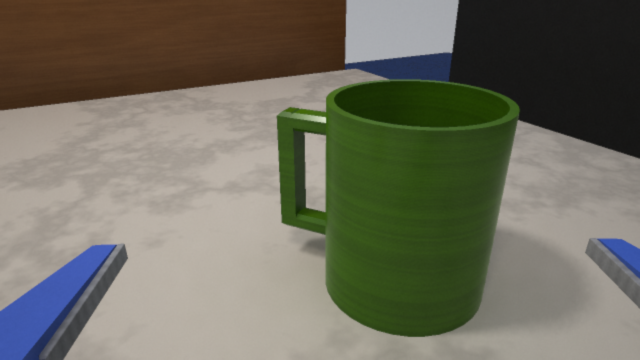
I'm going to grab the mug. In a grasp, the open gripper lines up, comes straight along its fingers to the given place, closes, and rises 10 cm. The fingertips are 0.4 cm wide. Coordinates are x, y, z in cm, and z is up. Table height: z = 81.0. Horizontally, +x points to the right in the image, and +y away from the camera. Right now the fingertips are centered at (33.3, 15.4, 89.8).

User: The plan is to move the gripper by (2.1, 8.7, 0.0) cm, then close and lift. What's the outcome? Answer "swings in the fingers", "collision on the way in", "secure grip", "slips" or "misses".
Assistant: secure grip
